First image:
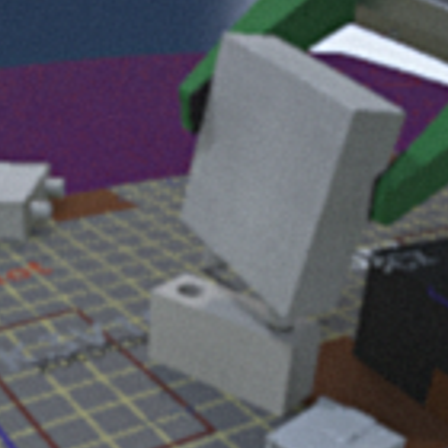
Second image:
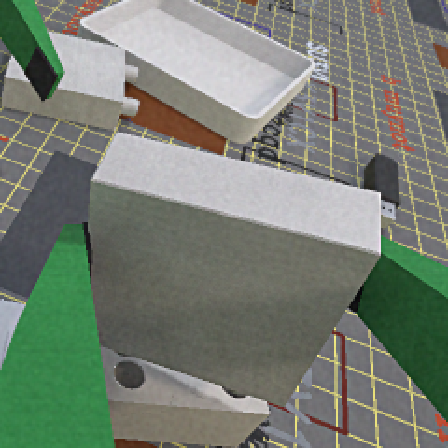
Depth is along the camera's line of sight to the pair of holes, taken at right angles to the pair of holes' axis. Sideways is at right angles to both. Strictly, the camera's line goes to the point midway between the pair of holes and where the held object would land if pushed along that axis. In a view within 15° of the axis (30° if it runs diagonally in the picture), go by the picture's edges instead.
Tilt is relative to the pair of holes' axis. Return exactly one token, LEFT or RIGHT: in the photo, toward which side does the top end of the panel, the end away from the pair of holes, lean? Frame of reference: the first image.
RIGHT
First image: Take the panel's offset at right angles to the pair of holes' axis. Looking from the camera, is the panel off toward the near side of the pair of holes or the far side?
Near side
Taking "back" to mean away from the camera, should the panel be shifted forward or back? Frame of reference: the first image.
back
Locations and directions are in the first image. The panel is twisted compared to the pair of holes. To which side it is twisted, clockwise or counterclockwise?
Clockwise
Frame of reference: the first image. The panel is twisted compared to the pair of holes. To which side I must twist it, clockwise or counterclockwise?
Counterclockwise
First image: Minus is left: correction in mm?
-3 mm
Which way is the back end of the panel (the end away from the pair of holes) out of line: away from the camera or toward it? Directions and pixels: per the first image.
Toward it
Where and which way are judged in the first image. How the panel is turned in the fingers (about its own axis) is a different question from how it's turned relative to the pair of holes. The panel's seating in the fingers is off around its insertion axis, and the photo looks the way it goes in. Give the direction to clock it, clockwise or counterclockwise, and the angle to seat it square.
counterclockwise, 21°
